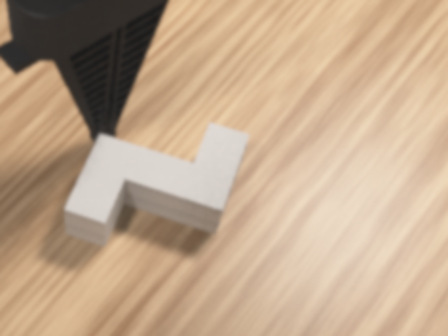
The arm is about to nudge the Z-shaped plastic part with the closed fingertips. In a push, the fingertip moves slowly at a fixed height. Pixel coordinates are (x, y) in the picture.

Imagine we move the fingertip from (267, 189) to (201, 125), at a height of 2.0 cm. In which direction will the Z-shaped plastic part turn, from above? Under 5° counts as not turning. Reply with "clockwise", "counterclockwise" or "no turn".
counterclockwise
